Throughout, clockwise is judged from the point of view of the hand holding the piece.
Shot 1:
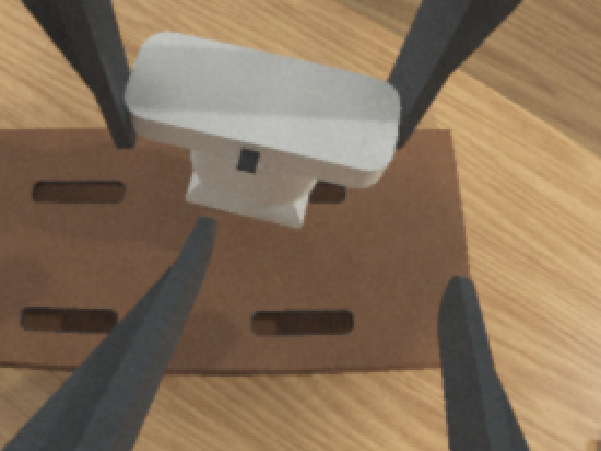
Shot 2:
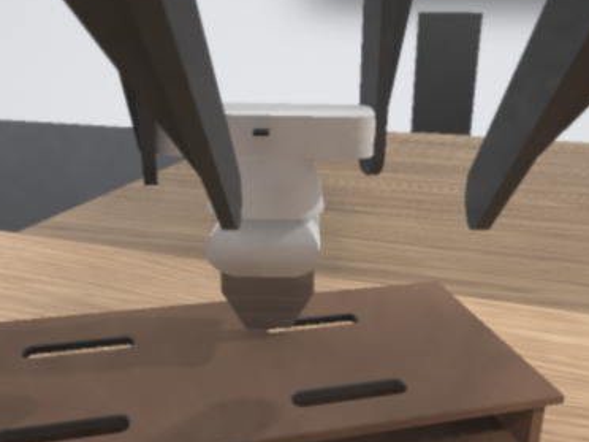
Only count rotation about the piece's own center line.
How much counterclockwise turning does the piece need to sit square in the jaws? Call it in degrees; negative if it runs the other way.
14
